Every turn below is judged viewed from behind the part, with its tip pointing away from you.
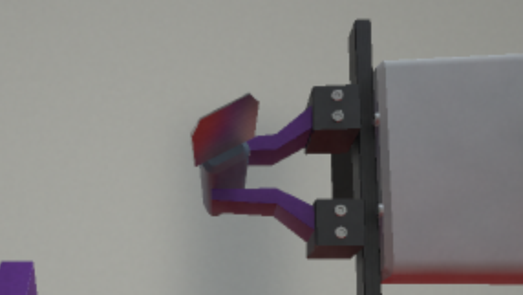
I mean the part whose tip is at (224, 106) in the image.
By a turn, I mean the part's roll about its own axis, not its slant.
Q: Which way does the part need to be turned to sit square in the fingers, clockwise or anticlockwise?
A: Anticlockwise
